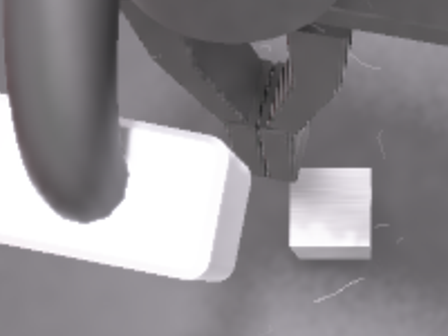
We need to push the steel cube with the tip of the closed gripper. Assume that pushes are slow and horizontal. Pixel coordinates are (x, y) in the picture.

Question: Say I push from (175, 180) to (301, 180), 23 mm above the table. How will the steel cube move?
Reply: It slides, and turns clockwise by about 20° (seen from above).
